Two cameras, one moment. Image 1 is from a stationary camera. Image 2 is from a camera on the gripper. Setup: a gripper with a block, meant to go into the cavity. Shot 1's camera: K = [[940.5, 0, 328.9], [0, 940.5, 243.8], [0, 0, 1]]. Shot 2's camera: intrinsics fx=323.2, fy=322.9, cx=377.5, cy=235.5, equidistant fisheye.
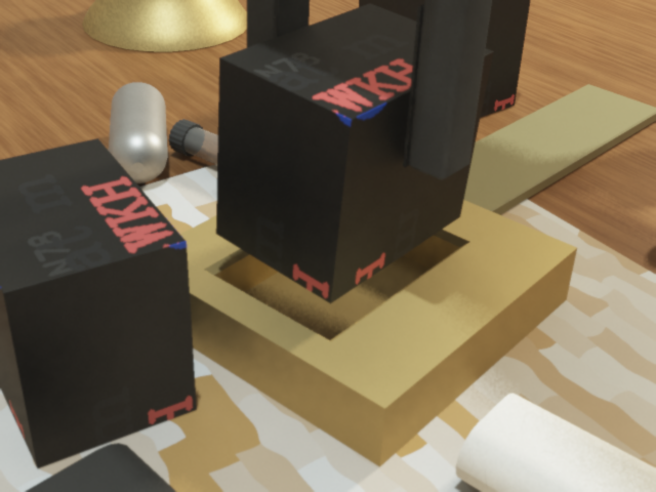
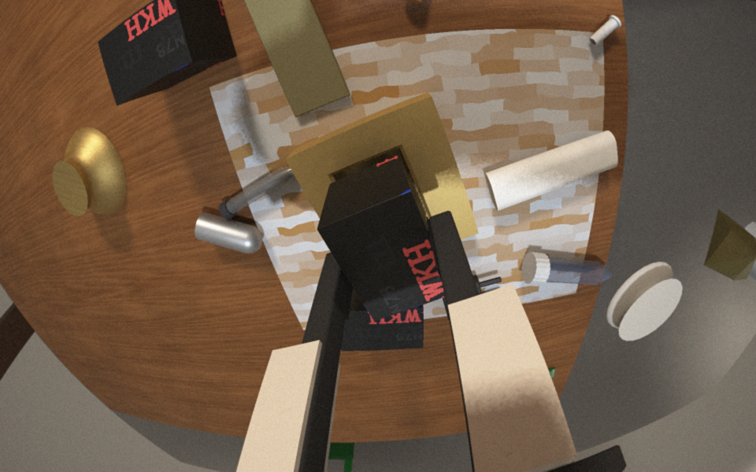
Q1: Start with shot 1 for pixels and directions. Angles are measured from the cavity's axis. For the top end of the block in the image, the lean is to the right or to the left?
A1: right
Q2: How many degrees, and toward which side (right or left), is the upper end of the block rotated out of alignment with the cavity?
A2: 3° to the right
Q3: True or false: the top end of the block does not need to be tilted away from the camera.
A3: False
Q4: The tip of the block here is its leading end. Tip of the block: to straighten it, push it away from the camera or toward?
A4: Toward
